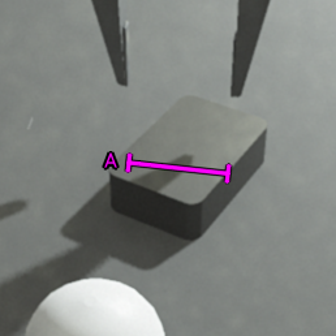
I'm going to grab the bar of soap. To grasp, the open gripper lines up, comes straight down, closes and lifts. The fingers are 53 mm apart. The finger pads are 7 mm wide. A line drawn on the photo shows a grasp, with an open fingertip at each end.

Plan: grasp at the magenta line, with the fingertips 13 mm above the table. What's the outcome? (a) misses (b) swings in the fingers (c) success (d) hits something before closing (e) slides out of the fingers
d
